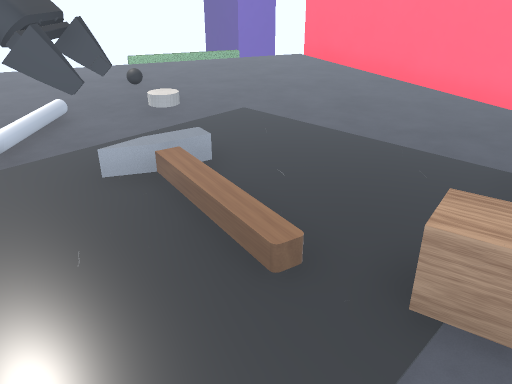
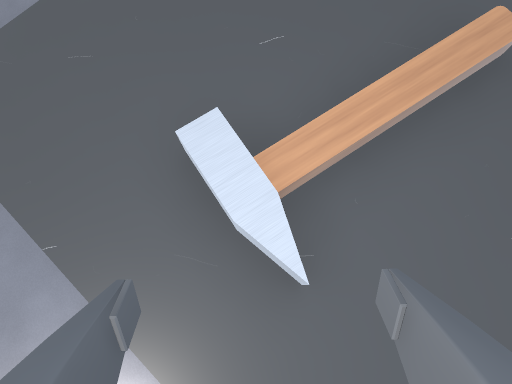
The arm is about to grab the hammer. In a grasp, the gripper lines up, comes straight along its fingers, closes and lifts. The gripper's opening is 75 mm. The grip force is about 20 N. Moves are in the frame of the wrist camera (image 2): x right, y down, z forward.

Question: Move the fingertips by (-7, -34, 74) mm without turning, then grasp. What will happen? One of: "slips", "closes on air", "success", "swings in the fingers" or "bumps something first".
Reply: swings in the fingers

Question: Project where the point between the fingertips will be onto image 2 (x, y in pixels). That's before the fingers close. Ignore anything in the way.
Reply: (244, 186)
